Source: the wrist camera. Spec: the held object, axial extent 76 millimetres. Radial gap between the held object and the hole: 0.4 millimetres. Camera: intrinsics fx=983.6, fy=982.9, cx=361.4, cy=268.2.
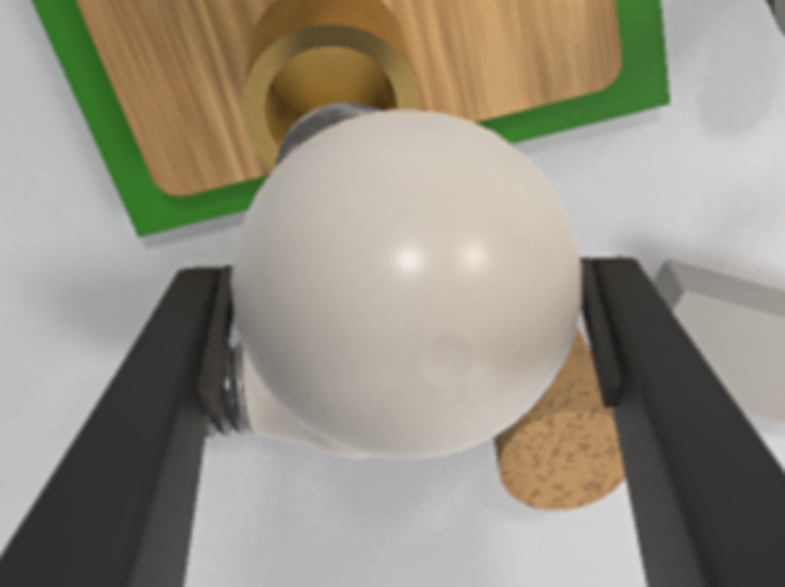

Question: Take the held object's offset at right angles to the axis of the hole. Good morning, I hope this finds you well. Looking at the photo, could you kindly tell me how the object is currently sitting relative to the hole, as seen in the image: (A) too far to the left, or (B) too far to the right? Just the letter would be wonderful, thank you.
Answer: B
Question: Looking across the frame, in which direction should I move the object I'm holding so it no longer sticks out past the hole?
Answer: To the left.
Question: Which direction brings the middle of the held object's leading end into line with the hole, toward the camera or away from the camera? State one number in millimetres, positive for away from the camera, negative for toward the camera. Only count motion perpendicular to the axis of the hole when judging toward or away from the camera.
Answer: -0.1
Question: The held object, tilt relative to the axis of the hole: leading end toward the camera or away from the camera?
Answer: Away
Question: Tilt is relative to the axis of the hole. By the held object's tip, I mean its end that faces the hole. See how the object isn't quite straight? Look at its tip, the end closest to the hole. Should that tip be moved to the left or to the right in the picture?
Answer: Right
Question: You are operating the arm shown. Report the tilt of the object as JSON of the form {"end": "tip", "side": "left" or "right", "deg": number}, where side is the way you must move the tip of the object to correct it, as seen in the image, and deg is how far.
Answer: {"end": "tip", "side": "right", "deg": 7}
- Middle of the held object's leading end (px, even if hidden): (343, 170)
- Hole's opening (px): (331, 110)
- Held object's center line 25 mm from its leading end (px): (367, 213)
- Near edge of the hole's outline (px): (327, 46)
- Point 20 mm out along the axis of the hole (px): (333, 154)
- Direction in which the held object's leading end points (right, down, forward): [-0.16, -0.36, 0.92]
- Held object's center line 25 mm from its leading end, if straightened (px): (348, 243)
